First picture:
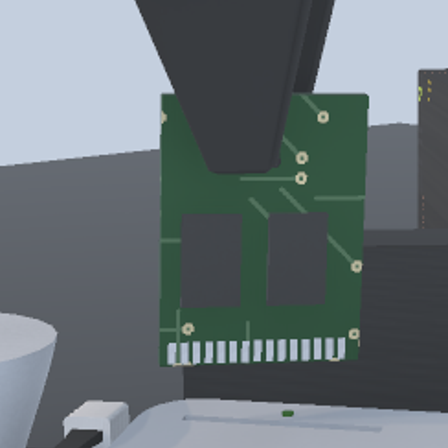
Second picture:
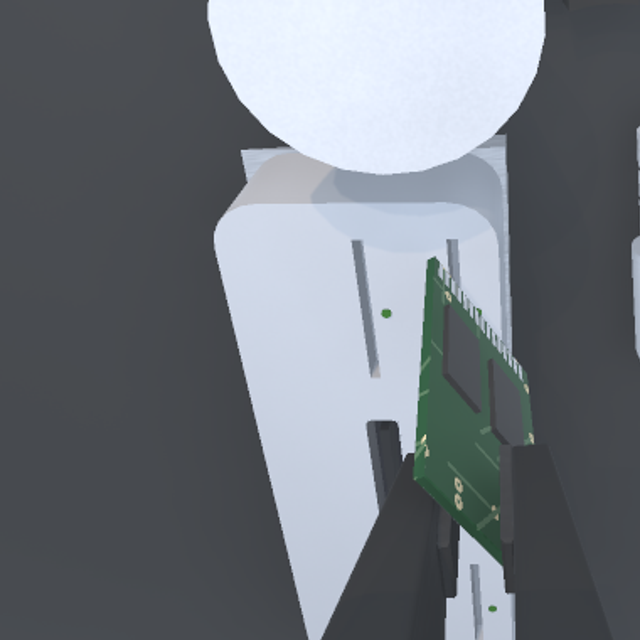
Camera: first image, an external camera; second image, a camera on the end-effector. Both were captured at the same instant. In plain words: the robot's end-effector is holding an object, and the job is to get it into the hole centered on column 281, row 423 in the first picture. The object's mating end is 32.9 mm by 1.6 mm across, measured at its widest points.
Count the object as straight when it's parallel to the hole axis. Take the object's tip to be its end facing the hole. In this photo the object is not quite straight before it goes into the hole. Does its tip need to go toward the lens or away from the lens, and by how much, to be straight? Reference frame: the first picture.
Away from the lens, 4°
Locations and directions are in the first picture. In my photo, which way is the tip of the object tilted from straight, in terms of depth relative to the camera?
Toward the camera
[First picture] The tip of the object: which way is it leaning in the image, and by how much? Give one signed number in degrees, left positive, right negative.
5°
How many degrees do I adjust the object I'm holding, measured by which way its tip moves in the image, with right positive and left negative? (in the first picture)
5°
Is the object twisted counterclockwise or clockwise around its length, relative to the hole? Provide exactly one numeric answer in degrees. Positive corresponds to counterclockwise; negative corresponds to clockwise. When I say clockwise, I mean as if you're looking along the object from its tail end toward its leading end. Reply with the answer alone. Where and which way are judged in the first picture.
+28
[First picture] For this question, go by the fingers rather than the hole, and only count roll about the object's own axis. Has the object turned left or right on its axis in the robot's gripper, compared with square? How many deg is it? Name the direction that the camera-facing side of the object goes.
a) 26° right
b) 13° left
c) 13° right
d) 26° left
a
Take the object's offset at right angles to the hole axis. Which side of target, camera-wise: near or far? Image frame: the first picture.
Far.
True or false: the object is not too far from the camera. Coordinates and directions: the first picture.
False
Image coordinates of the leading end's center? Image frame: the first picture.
[259, 362]
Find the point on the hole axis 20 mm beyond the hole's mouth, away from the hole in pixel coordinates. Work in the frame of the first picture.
[274, 306]
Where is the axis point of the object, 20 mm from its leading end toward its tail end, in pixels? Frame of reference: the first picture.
[262, 242]
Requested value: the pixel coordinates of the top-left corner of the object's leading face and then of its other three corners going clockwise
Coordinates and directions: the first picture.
[158, 364], [355, 357], [358, 360], [159, 367]
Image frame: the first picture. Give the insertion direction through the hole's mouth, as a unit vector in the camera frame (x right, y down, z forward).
[0.04, 0.93, 0.36]
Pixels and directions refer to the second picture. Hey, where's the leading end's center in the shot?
[479, 319]
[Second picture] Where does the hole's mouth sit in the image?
[457, 312]
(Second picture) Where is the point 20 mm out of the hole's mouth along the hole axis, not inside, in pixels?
[446, 385]
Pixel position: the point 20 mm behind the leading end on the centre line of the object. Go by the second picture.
[482, 405]
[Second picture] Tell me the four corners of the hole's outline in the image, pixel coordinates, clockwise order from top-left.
[446, 239], [457, 239], [466, 378], [456, 378]
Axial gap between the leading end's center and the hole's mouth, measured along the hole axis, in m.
0.008 m
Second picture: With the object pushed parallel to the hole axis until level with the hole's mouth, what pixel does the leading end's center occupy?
[482, 292]
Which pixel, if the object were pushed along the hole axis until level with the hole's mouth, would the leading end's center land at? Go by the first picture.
[262, 409]
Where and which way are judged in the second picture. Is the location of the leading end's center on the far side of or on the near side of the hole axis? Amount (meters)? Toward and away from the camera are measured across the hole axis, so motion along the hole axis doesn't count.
near side, 0.006 m
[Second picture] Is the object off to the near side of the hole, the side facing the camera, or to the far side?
near
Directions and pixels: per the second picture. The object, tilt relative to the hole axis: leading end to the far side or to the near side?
near side
